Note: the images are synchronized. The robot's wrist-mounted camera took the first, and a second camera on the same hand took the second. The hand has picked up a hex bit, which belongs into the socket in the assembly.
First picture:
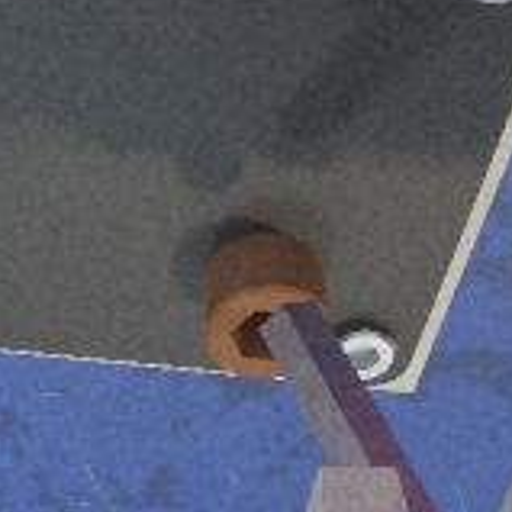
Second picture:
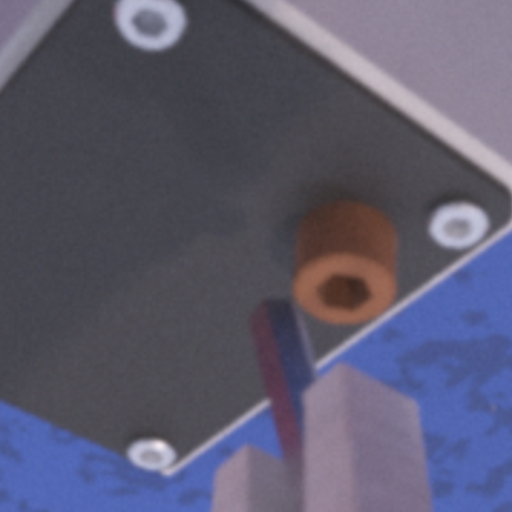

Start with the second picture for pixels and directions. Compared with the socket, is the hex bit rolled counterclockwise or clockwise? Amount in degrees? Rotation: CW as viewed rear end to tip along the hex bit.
Counterclockwise, 2°
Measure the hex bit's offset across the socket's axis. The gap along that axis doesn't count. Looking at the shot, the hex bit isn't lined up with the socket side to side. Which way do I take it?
Right
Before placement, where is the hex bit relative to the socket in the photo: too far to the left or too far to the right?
It's too far to the left.
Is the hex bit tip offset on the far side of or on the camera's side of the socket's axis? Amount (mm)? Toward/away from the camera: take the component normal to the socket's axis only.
Camera's side, 5 mm
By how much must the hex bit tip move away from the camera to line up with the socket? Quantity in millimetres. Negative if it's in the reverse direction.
5
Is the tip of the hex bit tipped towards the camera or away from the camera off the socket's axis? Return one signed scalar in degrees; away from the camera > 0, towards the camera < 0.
14
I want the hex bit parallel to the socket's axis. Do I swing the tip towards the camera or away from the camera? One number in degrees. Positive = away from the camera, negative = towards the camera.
-14
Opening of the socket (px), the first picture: [267, 336]
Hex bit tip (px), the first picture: [290, 321]
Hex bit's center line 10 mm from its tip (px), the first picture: [337, 406]
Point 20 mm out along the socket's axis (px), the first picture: [279, 497]
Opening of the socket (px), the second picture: [344, 292]
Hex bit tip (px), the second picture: [274, 316]
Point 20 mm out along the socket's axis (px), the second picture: [337, 441]
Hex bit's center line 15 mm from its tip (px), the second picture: [299, 408]
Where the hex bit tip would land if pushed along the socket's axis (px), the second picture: [278, 257]
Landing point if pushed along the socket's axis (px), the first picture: [284, 259]
